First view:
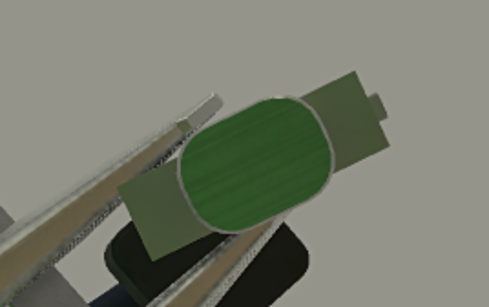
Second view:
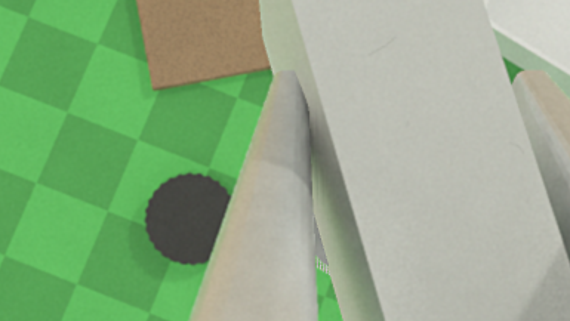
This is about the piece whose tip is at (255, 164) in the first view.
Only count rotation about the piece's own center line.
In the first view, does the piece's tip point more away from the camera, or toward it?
Toward

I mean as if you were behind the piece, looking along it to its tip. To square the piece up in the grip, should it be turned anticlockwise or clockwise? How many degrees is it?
15.6° clockwise
